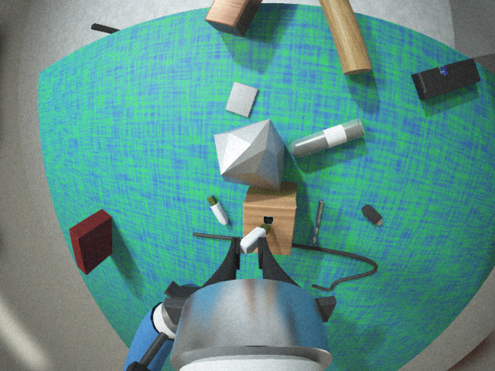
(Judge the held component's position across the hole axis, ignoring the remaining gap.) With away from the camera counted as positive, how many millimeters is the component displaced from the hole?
7.0 mm
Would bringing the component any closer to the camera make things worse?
No
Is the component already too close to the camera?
No
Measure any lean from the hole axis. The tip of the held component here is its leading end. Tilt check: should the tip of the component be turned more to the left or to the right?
left
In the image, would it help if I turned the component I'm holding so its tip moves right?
No
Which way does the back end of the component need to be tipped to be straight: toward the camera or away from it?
The back end needs to be tipped away from the camera.
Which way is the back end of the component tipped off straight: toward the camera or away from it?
The back end is tipped toward the camera.
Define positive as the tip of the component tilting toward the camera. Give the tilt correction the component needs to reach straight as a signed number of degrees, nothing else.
2
